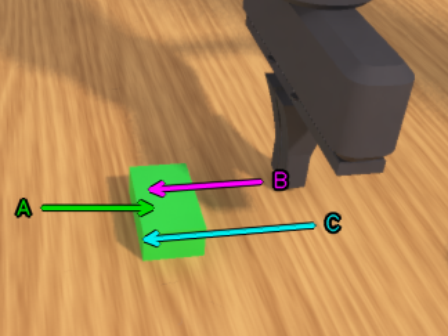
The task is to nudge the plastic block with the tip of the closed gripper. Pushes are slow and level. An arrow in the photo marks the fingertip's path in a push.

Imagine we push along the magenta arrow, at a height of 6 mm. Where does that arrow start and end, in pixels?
From (260, 181) to (151, 189)

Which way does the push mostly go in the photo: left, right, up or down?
left

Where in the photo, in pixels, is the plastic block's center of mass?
(165, 209)

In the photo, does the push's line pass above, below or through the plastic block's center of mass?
Above it

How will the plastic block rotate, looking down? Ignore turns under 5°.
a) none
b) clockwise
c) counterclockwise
c
